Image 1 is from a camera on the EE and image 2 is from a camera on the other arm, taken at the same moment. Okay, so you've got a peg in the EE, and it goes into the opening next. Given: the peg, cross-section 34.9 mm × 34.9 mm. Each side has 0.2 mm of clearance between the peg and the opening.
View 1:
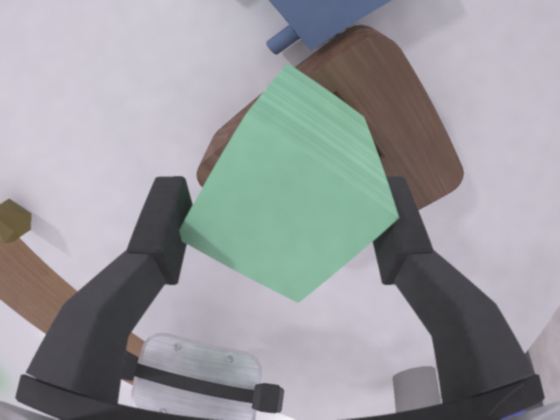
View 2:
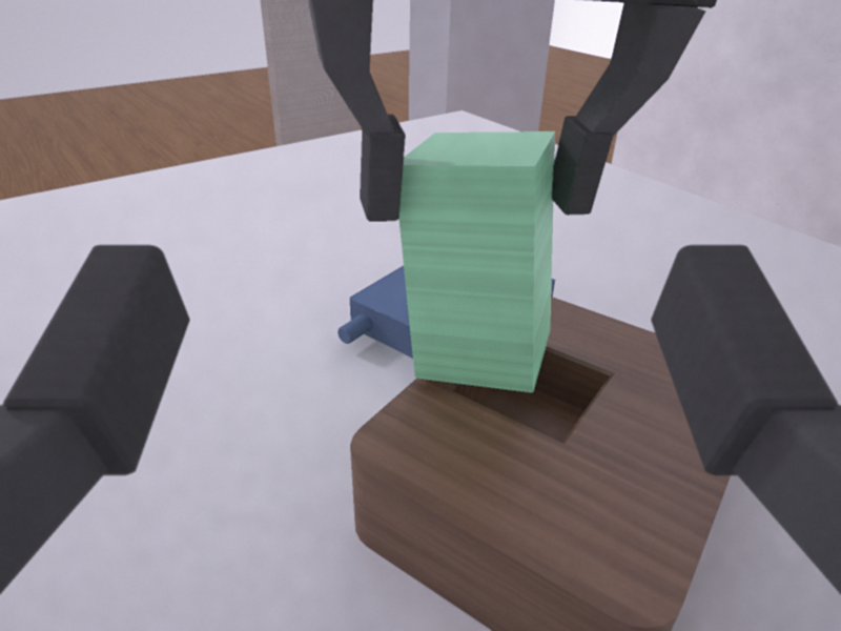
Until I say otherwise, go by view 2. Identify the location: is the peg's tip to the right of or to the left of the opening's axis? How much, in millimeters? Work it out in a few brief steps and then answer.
Leading end at (485, 352), opening at (533, 380)
Gap along the axis ≈ 3.2 mm
Pushed straight in, it lands at (484, 361)
Its miss has a component of 50.3 px to the left
Scale that way ≈ 3.27 px/mm
Offset = 50.3 / 3.27 = 15.4 mm
Answer: left, 15.4 mm
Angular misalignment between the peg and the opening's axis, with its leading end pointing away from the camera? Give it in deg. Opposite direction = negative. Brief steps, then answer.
If it were straight, the peg would be seen about 53° from end-on
It's seen about 58° from end-on
Its rear end leans 58 - 53 = 5° further from the camera, so its leading end points nearer to the camera
Answer: -5
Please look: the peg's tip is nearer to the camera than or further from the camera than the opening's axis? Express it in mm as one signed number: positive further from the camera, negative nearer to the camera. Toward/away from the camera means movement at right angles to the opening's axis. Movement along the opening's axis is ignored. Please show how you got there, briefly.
View 2: leading end at (485, 352), opening at (533, 380)
View 1: leading end at (300, 125), opening at (325, 149)
Let g be the gap along the axis, d the offset away from view 2's camera, and s the offset to the right in view 2
s ≈ -15.4 mm
In view 2 it looks 6.0 mm out along the axis: 0.78 g + 0.63 d + 0.03 s = 6.0
In view 1 it looks -10.7 mm out along the axis: 0.51 g - 0.69 d + 0.52 s = -10.7
Solving: g = 3.2 mm, d = 6.3 mm
Answer: 6.3
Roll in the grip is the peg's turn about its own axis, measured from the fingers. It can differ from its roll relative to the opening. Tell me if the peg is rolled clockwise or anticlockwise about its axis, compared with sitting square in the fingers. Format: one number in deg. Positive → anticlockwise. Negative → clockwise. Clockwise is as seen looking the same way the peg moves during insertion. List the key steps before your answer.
Across its leading end, its midline runs from (432, 347) to (542, 358)
Square in the fingers, that would run from (432, 364) to (537, 342)
So it's rolled about 33° clockwise
Answer: -33
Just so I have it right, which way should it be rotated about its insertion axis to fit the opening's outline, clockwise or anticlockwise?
Clockwise
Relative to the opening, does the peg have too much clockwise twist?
No.
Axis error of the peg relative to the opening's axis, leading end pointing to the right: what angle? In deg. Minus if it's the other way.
7
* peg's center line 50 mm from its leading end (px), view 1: (285, 193)
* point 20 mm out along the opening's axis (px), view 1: (329, 177)
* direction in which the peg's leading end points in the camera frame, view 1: [0.13, -0.58, 0.81]
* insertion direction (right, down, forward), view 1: [0.05, -0.67, 0.74]
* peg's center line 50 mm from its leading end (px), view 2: (480, 198)
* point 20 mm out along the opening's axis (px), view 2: (541, 326)
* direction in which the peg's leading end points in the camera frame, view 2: [0.08, 0.87, 0.48]
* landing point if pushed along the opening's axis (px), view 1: (300, 121)
